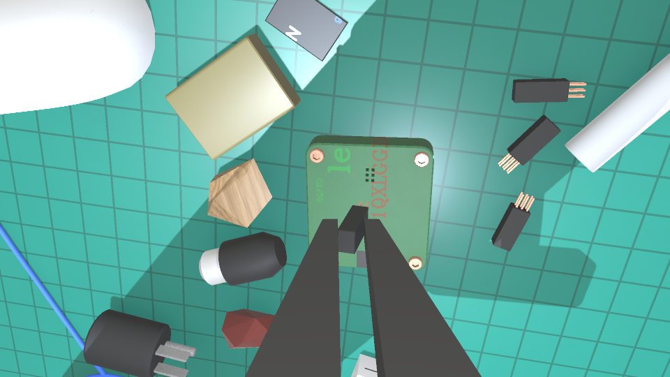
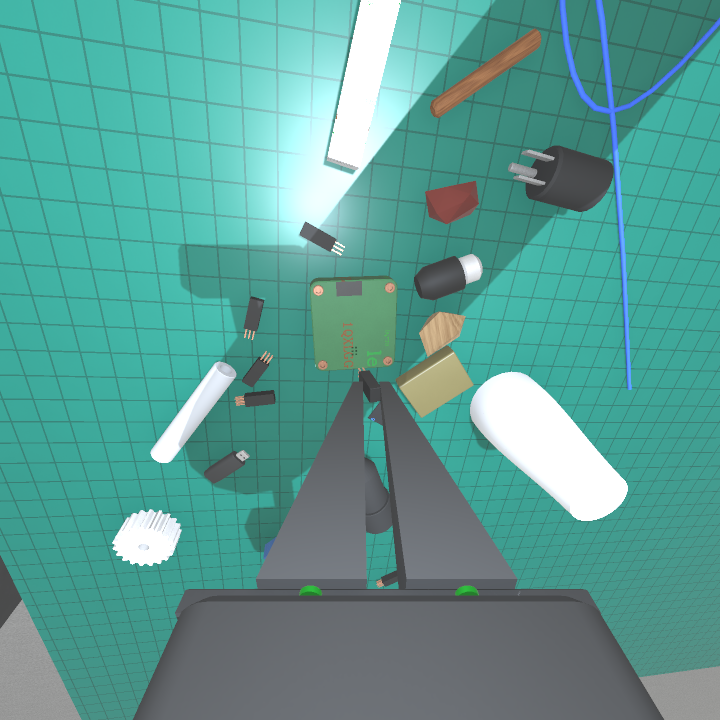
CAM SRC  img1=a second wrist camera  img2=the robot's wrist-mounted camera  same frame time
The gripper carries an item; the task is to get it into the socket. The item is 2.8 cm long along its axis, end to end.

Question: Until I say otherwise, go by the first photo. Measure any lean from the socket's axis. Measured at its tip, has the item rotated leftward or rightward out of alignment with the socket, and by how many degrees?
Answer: Rightward, 8°
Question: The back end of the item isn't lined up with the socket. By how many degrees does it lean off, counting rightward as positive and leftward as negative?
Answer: -8°
